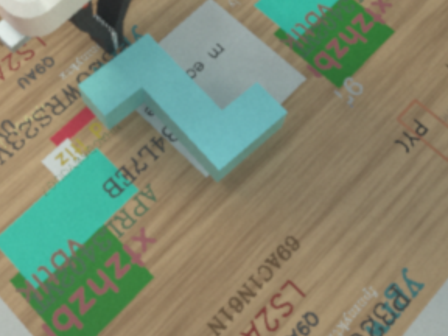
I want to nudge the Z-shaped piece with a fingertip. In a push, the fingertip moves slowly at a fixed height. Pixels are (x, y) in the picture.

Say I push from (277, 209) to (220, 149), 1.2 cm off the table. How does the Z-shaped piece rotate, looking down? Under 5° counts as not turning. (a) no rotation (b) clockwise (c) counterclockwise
a
